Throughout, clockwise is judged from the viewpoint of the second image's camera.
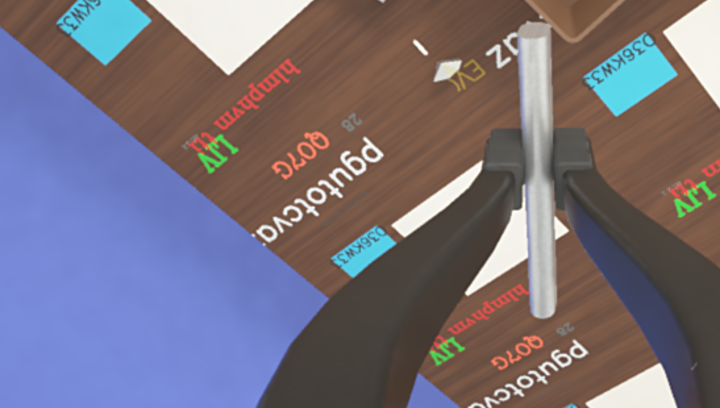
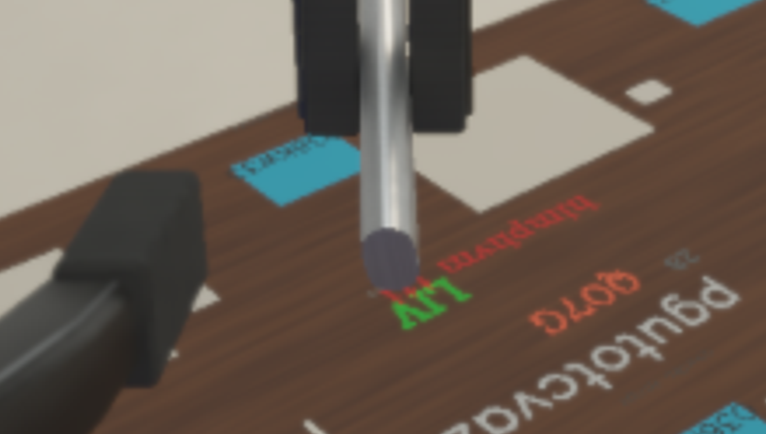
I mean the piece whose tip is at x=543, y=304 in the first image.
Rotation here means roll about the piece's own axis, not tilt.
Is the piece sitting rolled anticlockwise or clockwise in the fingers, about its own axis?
Anticlockwise
